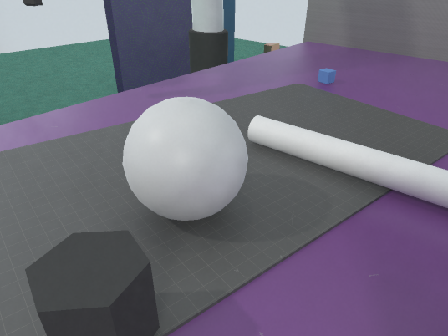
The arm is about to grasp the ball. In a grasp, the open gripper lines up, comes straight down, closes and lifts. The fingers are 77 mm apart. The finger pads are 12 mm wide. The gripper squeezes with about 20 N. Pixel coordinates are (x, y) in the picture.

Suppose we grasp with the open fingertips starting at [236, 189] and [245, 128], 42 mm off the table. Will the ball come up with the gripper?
No
